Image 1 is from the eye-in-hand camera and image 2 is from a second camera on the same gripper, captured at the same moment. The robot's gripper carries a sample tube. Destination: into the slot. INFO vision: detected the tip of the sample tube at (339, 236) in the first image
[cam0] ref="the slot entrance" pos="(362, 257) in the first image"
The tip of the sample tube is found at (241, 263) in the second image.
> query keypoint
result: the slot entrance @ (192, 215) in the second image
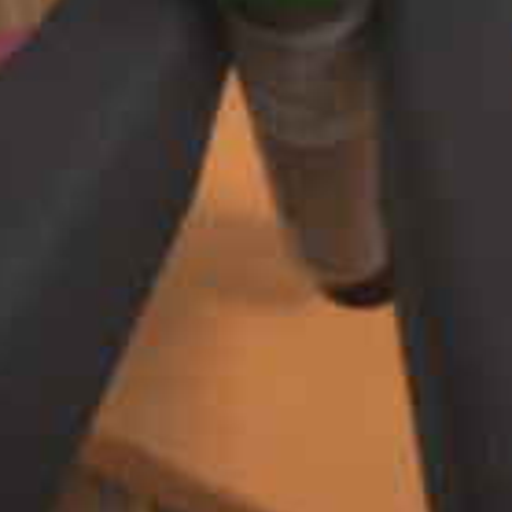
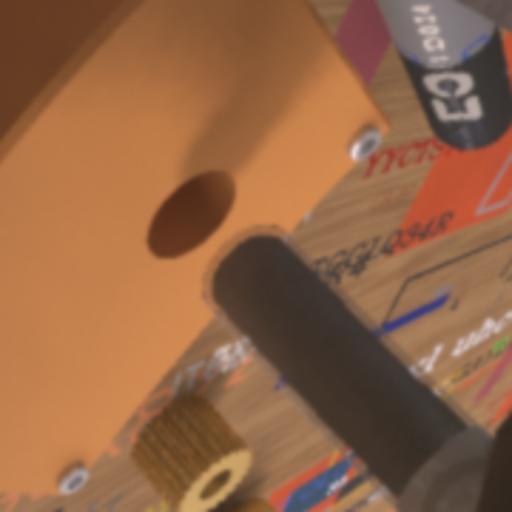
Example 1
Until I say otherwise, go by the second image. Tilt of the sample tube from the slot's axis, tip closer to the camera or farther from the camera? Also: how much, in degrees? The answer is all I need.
farther, 3°

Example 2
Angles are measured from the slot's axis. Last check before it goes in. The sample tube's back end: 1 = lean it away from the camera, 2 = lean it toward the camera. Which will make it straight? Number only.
1
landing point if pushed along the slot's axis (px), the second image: (184, 201)

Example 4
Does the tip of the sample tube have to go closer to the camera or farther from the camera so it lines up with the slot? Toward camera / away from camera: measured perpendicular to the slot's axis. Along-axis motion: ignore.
farther

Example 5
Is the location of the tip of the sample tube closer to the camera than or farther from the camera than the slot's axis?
closer
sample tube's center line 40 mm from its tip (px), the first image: (310, 56)

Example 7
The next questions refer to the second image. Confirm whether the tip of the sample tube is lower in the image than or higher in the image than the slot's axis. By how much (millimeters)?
0 mm
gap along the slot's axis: 12 mm
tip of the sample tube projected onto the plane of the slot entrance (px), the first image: (343, 279)
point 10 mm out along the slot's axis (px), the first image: (360, 223)
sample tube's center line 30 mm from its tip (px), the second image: (403, 433)
